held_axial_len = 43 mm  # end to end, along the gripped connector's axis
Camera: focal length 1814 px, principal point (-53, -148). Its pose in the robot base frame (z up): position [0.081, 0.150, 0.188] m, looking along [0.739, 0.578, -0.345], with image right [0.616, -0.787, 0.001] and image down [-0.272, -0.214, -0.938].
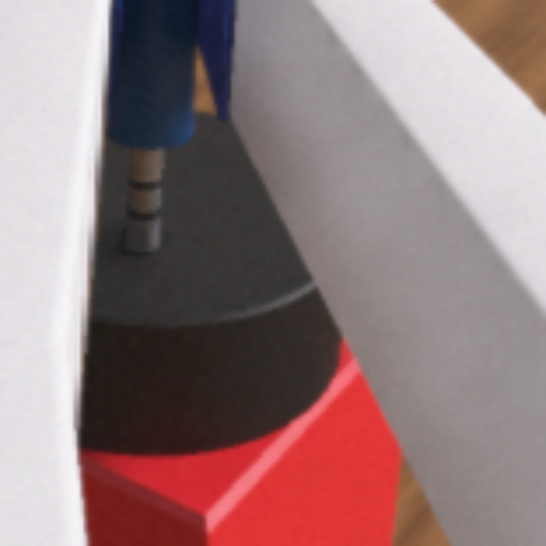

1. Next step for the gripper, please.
Tilt the gripped connector's rear end 2 deg closer to the camera, pivoting on its lower end. Move the gripped connector 1 mm left and 3 mm farther from the camera. Then slide it straight in.
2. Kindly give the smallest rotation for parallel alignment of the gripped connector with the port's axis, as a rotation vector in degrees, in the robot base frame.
[1, -2, 0]
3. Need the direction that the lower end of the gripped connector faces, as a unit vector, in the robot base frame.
[-0.03, -0.02, -1.00]
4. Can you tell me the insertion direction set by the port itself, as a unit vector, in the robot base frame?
[0.00, 0.00, -1.00]
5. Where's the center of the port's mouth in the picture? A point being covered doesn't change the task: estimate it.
(134, 236)
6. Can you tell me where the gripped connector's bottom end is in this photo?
(141, 248)
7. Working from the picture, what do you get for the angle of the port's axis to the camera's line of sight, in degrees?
58
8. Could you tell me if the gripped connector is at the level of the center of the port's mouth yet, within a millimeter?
Yes
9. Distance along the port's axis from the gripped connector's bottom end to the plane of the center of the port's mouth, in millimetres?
0 mm
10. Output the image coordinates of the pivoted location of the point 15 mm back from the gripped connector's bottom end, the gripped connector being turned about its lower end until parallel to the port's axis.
(147, 122)
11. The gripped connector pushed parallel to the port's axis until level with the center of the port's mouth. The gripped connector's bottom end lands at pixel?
(141, 250)
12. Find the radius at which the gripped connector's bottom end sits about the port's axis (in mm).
3
